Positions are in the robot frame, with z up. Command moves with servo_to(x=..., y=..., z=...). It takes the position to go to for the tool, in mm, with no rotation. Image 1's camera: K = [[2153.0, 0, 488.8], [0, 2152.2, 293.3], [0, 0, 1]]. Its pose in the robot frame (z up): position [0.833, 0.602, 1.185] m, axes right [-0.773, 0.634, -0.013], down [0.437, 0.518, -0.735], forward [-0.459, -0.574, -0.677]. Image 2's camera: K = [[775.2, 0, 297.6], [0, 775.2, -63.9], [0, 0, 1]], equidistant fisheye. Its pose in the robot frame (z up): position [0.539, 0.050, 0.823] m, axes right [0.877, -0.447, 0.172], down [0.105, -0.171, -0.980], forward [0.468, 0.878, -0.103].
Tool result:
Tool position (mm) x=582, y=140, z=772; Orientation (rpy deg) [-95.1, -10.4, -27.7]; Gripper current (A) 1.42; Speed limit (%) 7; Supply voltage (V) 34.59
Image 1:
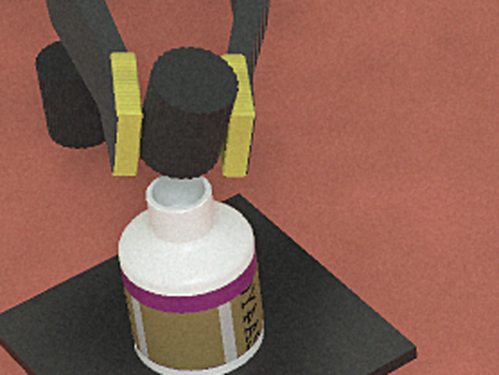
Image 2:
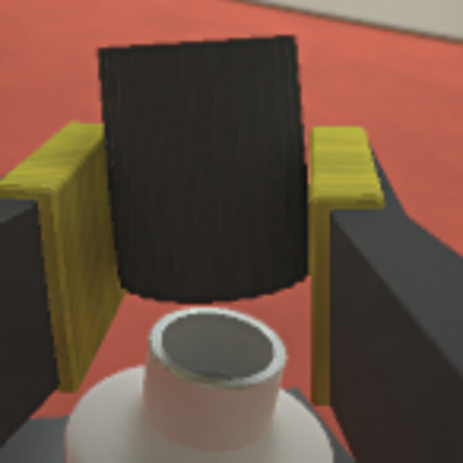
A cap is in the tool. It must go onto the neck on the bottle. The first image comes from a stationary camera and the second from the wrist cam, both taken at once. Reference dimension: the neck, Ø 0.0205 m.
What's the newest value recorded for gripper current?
1.42 A
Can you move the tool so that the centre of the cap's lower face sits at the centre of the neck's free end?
servo_to(x=585, y=142, z=757)
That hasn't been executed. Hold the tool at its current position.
servo_to(x=582, y=140, z=772)
